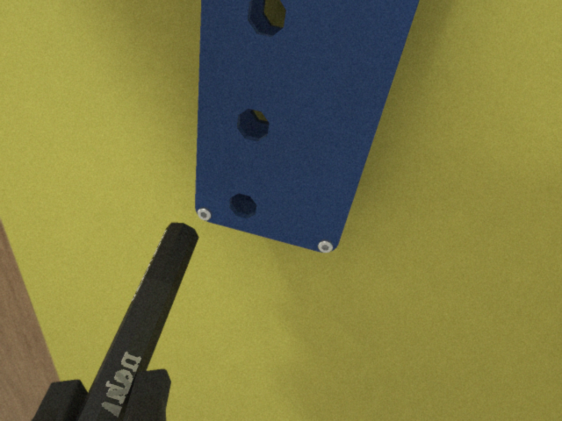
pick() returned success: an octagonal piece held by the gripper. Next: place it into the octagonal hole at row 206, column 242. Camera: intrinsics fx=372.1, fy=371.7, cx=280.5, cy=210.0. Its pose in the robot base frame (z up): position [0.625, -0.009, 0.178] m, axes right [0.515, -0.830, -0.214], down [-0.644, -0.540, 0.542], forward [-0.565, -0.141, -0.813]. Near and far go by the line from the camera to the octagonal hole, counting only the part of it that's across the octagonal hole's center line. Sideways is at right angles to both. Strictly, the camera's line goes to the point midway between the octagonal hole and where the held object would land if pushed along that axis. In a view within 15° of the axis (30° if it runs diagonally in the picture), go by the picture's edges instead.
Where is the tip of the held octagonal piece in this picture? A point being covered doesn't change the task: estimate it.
(183, 231)

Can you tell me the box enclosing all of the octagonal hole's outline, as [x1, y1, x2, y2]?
[229, 193, 256, 218]

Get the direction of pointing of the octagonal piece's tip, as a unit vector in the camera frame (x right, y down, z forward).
[0.17, -0.75, 0.64]

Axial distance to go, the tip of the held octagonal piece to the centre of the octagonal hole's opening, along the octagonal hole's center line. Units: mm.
27 mm

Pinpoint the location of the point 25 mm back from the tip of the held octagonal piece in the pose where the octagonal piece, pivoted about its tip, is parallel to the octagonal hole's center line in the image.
(151, 274)

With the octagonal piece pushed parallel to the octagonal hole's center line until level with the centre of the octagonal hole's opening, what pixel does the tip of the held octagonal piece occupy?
(208, 197)

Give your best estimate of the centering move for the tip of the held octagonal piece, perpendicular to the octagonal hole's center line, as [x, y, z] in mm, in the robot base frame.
[6.4, -15.2, 0.0]

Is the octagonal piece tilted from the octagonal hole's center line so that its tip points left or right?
Left

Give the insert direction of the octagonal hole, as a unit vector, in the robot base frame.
[0.00, 0.00, -1.00]

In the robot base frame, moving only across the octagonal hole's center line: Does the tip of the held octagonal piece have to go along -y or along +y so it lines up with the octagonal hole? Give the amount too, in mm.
15 mm -y

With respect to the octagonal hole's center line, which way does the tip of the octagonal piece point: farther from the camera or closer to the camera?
Closer

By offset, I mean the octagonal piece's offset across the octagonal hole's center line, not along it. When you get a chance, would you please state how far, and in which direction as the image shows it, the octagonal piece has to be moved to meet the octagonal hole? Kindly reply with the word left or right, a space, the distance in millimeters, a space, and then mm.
right 15 mm

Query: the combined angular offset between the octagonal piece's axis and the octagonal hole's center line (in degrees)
16
